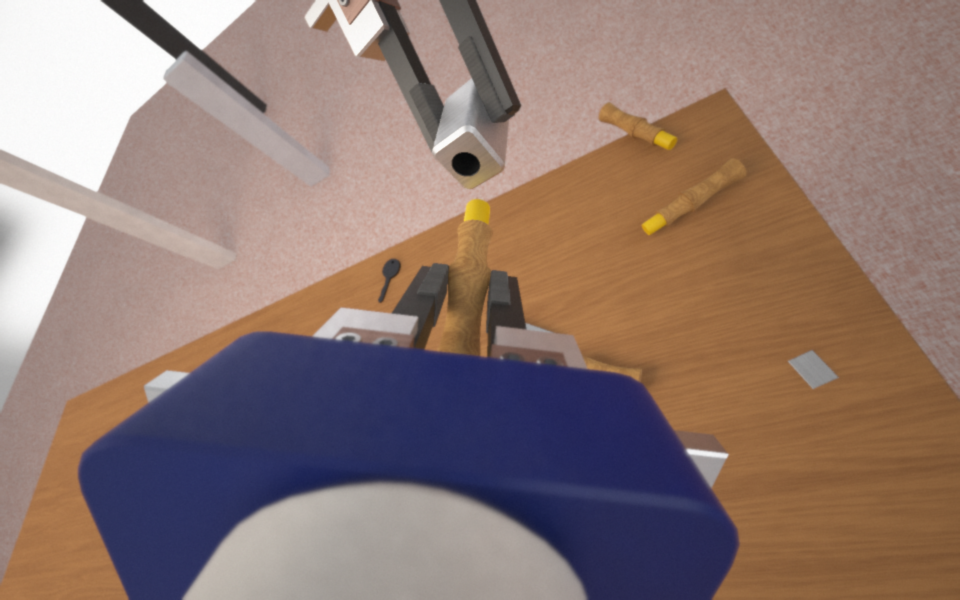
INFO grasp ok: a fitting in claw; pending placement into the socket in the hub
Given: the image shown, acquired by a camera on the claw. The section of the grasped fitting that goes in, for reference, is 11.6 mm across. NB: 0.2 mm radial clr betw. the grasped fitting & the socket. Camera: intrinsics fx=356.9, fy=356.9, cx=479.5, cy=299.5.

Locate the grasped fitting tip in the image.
[478, 207]
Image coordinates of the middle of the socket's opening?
[465, 164]
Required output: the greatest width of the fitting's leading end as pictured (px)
23 px
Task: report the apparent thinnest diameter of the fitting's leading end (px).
16 px
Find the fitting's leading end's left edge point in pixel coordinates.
[467, 205]
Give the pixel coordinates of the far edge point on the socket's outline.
[464, 175]
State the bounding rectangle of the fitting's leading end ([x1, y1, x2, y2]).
[466, 198, 489, 215]
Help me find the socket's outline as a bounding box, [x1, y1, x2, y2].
[452, 152, 479, 176]
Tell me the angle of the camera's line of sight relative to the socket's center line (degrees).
38°
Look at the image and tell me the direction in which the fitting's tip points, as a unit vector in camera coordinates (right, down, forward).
[0.09, -0.87, 0.49]
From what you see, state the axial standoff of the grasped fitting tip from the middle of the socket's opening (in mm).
3 mm
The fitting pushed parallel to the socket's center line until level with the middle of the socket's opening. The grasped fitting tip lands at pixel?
[478, 203]
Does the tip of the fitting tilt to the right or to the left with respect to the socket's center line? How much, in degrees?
0°
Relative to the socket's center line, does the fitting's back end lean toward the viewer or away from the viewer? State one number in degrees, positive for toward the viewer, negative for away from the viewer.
-2
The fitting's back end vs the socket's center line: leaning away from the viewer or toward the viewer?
away
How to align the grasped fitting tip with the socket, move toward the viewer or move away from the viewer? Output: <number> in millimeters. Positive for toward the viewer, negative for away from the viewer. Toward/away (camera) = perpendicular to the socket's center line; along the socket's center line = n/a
20
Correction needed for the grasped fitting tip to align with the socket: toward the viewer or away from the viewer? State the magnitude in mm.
toward, 20 mm
